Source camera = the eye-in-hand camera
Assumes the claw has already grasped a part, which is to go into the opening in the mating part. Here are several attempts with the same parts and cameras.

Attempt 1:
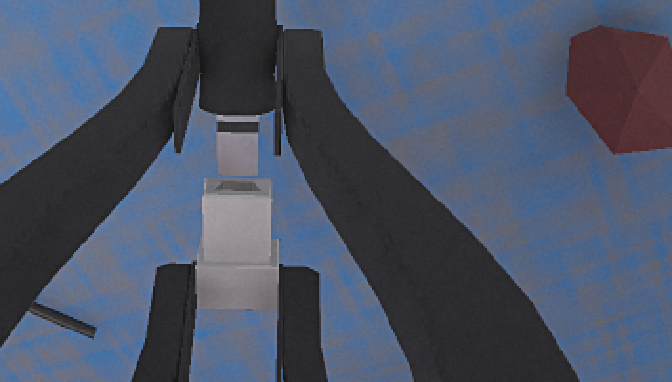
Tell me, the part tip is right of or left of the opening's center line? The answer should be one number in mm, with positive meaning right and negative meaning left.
0.0
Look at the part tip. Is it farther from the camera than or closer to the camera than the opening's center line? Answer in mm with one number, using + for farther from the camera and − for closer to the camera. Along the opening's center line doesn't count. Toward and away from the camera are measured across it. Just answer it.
0.0
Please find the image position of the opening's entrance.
(237, 186)
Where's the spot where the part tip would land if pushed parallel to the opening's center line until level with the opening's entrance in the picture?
(237, 186)
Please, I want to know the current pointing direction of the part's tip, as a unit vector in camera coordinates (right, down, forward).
[0.00, 0.92, 0.38]

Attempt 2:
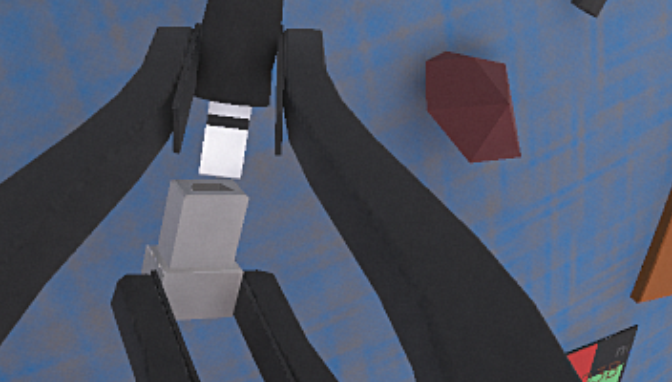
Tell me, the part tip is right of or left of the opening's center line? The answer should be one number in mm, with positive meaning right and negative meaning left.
1.0
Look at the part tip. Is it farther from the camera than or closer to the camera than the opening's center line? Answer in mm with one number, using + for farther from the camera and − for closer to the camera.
-0.8
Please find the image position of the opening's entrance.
(210, 187)
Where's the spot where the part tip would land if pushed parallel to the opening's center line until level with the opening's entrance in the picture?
(215, 190)
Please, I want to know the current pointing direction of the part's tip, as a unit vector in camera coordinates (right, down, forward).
[-0.15, 0.98, 0.14]
